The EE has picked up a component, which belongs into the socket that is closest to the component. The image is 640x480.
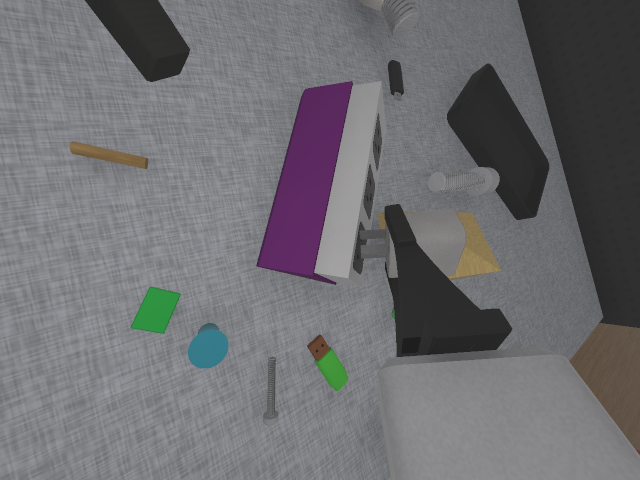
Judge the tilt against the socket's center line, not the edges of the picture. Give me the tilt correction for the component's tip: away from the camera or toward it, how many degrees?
Away from the camera, 10°
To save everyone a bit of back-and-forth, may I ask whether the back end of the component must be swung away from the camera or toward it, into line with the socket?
Toward
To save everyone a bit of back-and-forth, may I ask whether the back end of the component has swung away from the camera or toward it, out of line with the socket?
Away
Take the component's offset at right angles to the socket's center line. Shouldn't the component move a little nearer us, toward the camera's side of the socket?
No
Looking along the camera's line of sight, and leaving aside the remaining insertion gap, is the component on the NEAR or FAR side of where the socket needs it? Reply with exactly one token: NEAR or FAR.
NEAR
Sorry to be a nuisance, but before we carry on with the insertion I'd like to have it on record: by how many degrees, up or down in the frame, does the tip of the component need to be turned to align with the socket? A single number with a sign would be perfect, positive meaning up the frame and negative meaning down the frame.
+10°
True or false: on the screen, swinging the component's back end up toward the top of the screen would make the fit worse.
True
